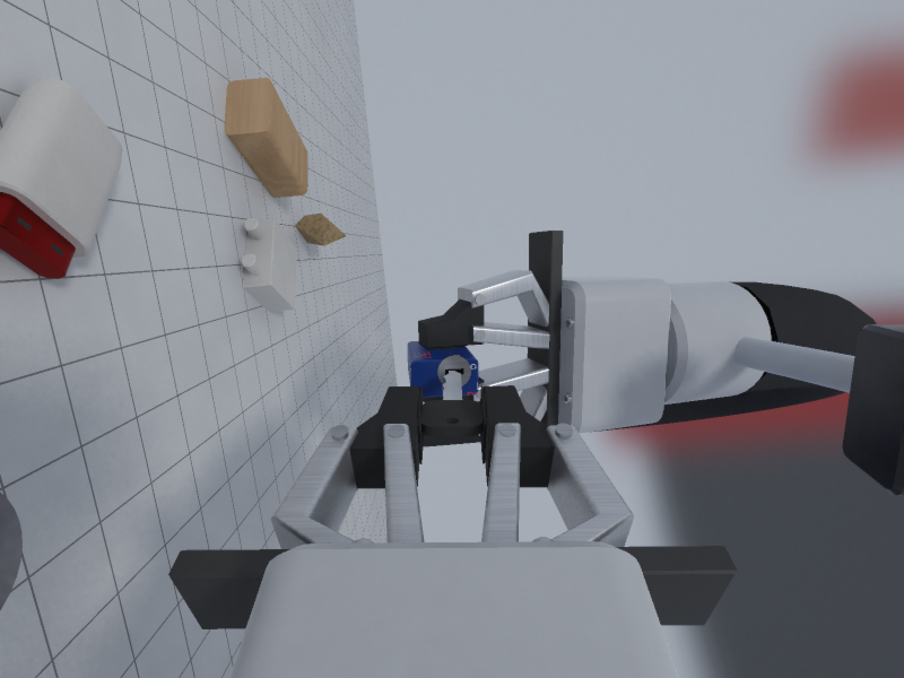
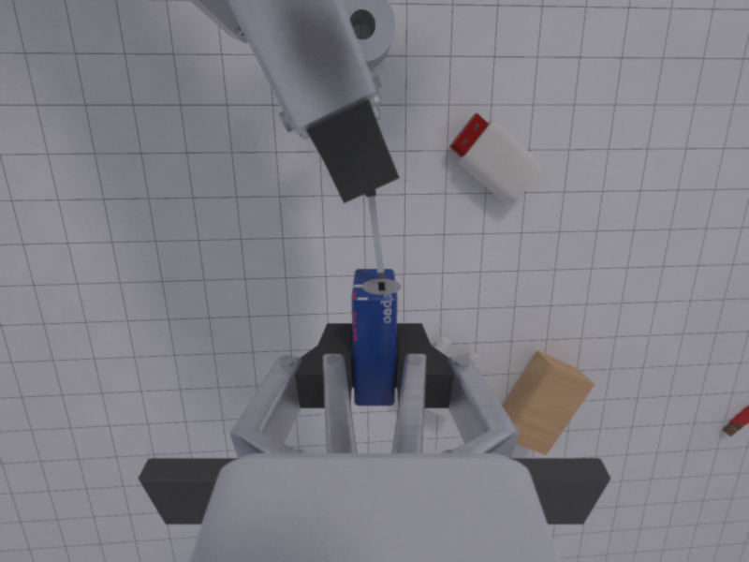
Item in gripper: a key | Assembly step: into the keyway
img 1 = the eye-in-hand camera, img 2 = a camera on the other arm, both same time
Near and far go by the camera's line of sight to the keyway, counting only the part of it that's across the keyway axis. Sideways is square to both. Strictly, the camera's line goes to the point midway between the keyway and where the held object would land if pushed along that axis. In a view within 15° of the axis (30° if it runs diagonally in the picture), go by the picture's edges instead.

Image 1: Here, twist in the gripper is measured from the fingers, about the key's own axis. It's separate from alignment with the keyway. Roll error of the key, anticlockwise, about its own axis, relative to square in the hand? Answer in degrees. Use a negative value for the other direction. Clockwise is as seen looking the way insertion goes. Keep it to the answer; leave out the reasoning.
0.0

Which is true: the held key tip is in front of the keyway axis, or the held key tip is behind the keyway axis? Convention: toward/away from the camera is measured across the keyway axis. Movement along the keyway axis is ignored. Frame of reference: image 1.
In front

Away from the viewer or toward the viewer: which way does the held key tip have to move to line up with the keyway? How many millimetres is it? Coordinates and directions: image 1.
Away, 0.7 mm

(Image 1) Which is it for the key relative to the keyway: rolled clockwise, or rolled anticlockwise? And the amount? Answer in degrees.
0.0 degrees

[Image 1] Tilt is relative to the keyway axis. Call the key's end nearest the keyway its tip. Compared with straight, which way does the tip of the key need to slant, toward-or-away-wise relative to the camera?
Away from the camera

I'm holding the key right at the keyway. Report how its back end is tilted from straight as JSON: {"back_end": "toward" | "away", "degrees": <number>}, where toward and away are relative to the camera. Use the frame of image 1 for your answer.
{"back_end": "away", "degrees": 3.5}

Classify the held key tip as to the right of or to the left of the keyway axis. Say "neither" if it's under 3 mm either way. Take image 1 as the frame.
neither

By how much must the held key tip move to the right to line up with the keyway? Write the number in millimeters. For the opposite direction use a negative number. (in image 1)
1.2
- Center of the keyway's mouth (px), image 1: (454, 371)
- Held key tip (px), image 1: (451, 373)
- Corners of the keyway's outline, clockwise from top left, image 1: (445, 369), (463, 368), (463, 374), (445, 375)
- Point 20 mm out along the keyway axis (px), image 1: (462, 386)
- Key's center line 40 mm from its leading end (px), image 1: (452, 422)
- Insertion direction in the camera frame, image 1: [-0.12, -0.17, 0.98]
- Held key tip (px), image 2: (381, 278)
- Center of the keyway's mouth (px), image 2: (381, 286)
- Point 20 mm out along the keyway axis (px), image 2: (382, 227)
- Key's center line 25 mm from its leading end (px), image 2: (372, 202)
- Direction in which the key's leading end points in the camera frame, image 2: [0.13, 0.95, 0.28]
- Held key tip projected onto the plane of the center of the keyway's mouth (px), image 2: (381, 284)
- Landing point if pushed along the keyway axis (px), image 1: (450, 371)

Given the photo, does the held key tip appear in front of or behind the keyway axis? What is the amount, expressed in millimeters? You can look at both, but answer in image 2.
Behind, 1.4 mm

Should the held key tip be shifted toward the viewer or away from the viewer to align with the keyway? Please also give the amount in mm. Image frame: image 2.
Toward, 1.4 mm

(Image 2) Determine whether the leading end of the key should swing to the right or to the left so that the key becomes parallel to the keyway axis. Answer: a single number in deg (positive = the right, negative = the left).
-7.3

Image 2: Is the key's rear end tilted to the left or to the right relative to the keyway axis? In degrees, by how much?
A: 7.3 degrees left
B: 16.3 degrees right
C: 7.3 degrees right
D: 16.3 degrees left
A
